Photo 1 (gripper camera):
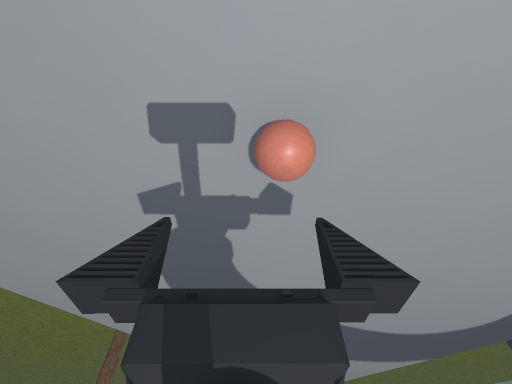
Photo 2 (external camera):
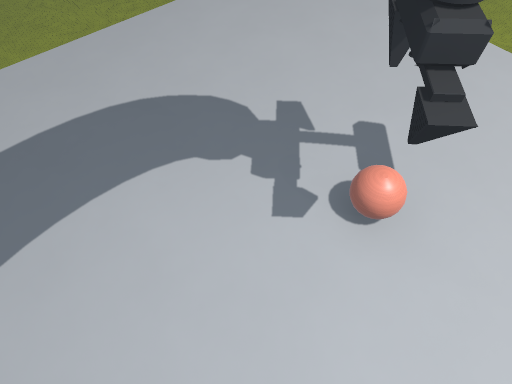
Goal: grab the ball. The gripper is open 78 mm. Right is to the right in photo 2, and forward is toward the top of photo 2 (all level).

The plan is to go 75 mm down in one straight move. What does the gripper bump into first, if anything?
The ball
